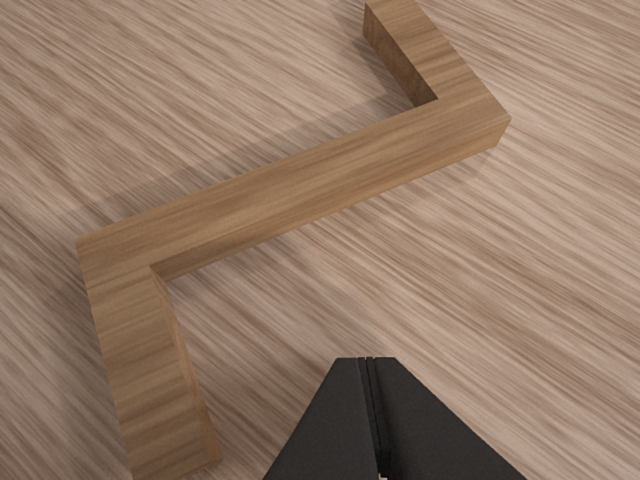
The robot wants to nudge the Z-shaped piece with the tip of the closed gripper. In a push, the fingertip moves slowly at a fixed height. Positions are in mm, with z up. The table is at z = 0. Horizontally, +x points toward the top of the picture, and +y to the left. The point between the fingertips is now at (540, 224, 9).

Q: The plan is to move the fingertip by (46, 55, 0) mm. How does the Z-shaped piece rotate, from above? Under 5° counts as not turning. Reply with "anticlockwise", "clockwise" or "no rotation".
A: clockwise

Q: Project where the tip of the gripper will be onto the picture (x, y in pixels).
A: (166, 205)

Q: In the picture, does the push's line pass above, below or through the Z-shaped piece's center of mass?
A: Below it

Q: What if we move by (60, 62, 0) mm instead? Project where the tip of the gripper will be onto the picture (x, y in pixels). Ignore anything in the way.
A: (152, 164)
